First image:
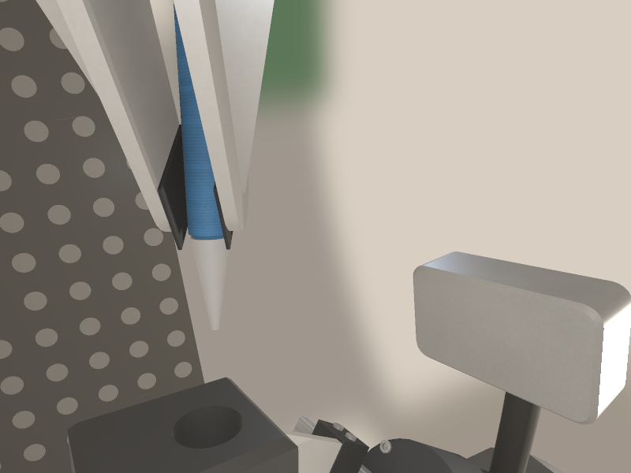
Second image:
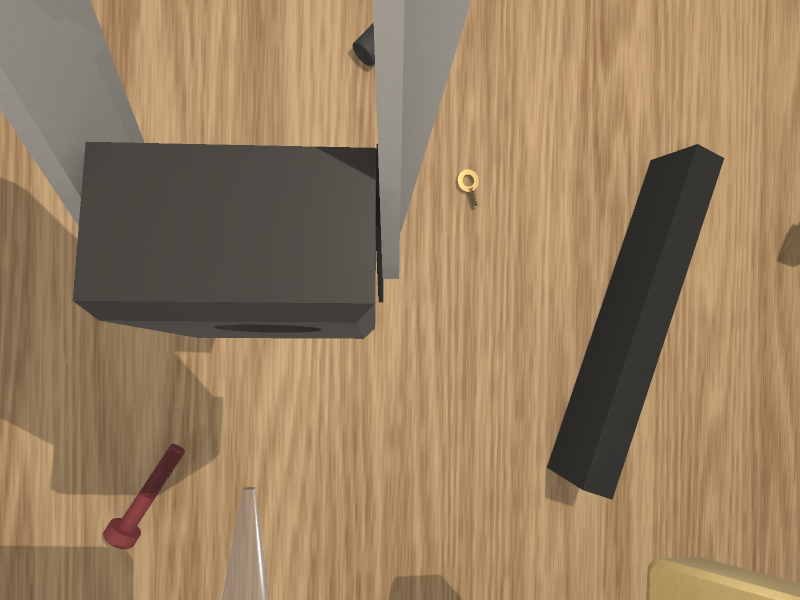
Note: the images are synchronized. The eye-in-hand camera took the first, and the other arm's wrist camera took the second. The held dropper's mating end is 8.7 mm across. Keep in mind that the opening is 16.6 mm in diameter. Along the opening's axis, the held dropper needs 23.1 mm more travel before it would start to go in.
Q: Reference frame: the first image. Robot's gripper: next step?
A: It's lined up and straight, so guide it straight in.
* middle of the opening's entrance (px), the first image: (208, 425)
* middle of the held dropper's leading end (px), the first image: (215, 329)
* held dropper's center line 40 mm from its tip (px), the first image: (205, 157)
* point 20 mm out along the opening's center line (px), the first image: (204, 346)
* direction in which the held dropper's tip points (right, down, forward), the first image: [0.01, 0.98, 0.18]
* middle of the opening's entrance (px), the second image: (269, 328)
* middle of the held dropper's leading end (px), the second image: (249, 488)
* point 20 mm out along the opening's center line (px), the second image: (264, 462)
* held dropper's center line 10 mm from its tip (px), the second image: (246, 561)
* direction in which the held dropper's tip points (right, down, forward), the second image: [0.00, -0.99, 0.12]
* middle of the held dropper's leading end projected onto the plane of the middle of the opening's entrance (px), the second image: (255, 327)
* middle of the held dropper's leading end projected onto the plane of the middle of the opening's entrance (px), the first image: (219, 417)
